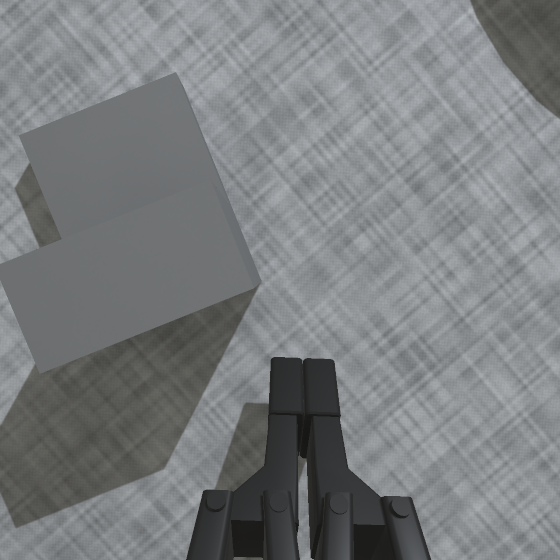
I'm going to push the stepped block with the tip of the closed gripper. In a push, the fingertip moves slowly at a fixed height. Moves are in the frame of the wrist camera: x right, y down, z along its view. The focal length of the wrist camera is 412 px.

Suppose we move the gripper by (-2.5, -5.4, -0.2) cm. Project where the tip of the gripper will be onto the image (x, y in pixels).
(230, 228)

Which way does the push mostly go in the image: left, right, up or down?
up

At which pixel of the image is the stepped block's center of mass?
(147, 243)

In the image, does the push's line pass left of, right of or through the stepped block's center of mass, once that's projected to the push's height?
Right of it

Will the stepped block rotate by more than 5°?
Yes.
